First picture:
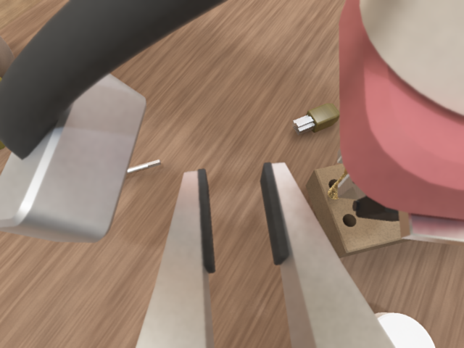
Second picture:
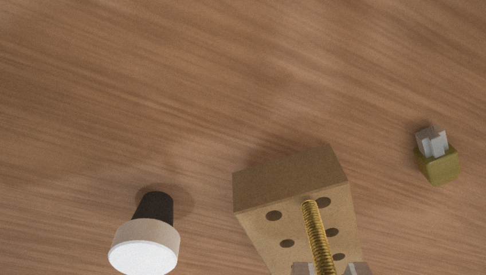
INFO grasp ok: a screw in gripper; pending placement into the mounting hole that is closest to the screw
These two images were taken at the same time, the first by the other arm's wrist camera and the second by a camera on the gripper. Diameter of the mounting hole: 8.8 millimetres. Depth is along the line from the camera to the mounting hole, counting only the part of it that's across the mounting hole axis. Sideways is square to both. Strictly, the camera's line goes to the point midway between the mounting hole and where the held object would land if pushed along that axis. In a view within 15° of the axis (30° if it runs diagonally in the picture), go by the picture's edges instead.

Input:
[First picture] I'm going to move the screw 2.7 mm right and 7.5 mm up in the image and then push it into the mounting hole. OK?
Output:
No. Swing the screw's back end 3 degrees up in the image, pivoting on its tip. Then make that move, and guide it straight in.
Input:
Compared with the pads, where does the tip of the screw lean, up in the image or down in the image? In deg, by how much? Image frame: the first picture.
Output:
0 degrees
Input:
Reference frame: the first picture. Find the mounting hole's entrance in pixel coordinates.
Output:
(335, 185)
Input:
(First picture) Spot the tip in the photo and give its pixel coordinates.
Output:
(333, 194)
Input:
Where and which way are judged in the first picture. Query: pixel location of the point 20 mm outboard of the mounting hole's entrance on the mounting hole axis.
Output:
(344, 172)
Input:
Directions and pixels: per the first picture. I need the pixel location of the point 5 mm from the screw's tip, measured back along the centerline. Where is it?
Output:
(335, 191)
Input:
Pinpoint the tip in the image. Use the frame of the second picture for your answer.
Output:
(308, 204)
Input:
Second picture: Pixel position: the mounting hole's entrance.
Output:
(322, 202)
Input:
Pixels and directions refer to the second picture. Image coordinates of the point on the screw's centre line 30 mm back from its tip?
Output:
(323, 263)
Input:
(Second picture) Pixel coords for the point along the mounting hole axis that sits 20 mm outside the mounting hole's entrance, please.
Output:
(335, 237)
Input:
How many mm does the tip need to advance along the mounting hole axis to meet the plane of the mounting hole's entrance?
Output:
2.2 mm
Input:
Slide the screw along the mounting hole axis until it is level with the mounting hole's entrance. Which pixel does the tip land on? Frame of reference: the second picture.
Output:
(307, 200)
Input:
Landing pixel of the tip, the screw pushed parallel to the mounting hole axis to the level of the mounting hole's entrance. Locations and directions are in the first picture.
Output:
(332, 195)
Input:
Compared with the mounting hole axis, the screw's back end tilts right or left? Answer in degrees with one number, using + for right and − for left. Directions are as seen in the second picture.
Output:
-2
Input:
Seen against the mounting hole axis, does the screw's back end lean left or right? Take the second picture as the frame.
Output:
Left
